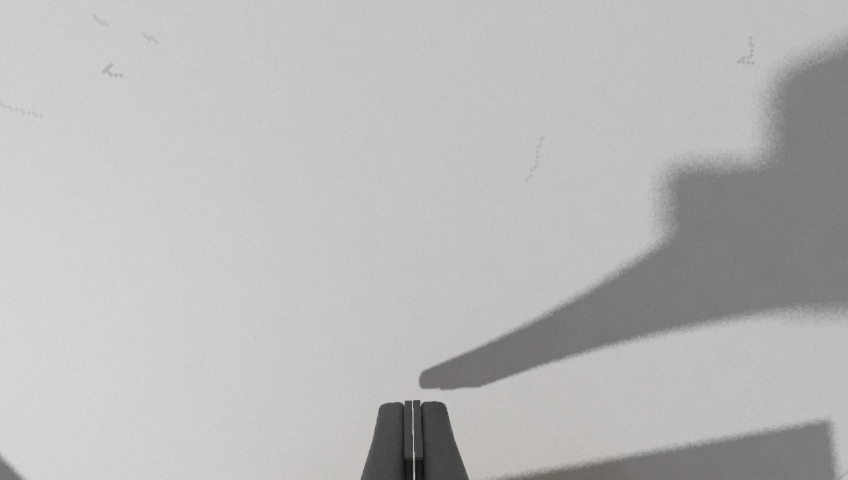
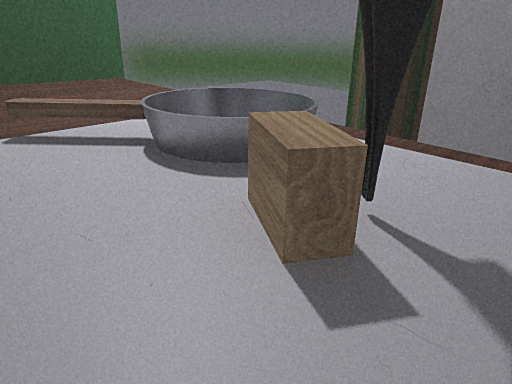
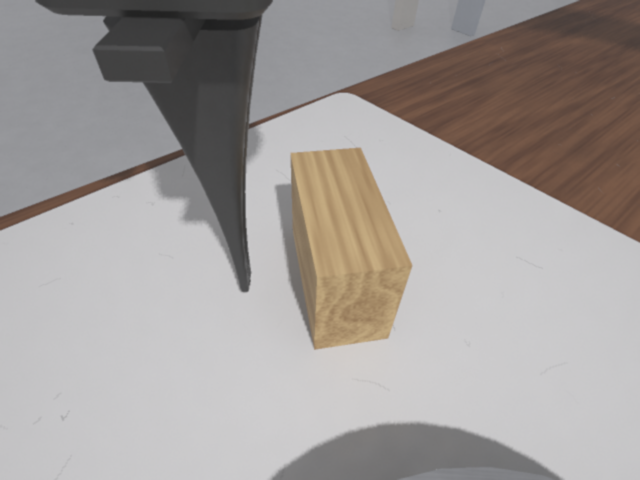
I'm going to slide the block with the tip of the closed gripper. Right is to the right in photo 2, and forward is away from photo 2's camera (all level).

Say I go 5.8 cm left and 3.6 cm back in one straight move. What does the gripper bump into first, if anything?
The block
